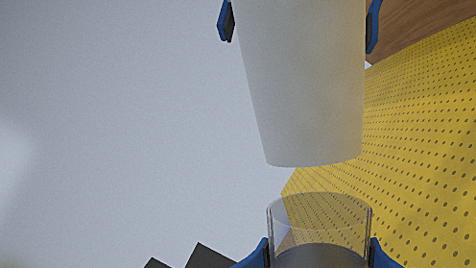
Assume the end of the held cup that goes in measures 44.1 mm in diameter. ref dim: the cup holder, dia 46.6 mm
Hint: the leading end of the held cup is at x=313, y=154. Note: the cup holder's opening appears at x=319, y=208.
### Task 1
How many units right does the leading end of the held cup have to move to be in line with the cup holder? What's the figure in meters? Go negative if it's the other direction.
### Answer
0.003

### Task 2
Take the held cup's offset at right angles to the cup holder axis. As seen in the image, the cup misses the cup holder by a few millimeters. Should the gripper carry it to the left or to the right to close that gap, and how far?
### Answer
To the right, 3 mm

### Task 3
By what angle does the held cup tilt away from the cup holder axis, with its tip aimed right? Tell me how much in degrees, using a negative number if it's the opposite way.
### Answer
6

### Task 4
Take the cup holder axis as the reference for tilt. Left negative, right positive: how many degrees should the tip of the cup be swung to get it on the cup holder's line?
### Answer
-6°

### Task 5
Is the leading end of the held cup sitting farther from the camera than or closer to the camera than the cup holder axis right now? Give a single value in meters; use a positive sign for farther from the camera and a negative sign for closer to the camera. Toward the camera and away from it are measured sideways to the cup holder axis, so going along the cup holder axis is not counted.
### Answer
0.006

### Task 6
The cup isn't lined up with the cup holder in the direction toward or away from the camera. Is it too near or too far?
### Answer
Too far

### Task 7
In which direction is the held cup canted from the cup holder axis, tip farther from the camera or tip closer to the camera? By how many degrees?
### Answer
Farther, 1°

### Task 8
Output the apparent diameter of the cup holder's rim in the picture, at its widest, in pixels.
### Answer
99 px

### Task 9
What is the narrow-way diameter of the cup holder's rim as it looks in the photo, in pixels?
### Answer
37 px

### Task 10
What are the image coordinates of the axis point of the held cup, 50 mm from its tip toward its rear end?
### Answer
x=303, y=45

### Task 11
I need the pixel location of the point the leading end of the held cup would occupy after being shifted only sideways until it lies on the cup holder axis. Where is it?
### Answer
x=320, y=156

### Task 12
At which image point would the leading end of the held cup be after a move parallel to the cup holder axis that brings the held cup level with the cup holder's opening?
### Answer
x=313, y=203
